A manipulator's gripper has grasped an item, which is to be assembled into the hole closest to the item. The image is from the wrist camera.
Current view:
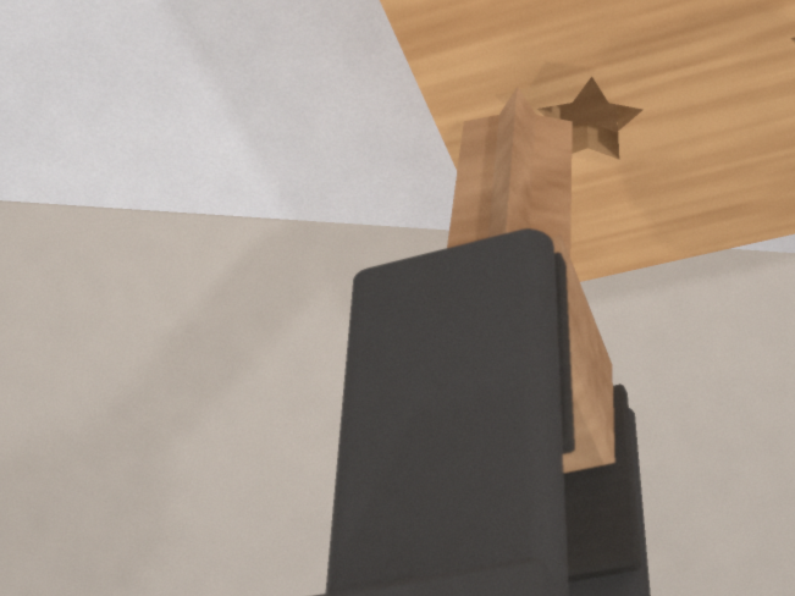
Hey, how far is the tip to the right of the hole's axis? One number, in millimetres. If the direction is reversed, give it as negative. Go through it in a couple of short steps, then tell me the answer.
Tip at [518, 134], hole at [589, 123]
Gap along the axis ≈ 8.7 mm
Pushed straight in, it lands at [519, 100]
Its miss has a component of 70.1 px to the left
Scale that way ≈ 6.53 px/mm
Offset = 70.1 / 6.53 = 10.7 mm
Answer: -10.7
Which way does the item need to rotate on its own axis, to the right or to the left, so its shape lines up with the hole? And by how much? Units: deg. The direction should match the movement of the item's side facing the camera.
right, 1°
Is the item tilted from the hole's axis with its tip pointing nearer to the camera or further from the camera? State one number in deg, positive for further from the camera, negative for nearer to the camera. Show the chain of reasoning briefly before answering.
If it were straight, the item would be seen about 37° from end-on
It's seen about 32° from end-on
Its back end leans 37 - 32 = 5° nearer to the camera, so its tip points further from the camera
Answer: 5
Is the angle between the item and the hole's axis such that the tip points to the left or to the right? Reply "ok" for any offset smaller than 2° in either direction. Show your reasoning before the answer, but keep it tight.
Tip at [518, 134]
20 mm back along its center line: [512, 214]
If it were straight, that would be at [515, 223]
The difference has a component of 3.0 px to the left
At about 7.34 px/mm, that's 3.0 / 7.34 = 0.4 mm
Its back end leans asin(0.4 / 20) = 1° that way, so its tip points to the right
Answer: ok
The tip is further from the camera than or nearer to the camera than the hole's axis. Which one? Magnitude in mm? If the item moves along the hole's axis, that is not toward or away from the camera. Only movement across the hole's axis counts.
nearer, 4.5 mm
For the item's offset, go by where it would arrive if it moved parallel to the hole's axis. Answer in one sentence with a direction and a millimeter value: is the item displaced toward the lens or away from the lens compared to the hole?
It is displaced 4.5 mm toward the lens.
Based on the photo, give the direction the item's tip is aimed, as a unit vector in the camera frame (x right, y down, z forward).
[0.05, -0.68, 0.73]
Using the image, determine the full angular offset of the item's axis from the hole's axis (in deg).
5°
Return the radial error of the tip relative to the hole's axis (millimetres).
11.6 mm
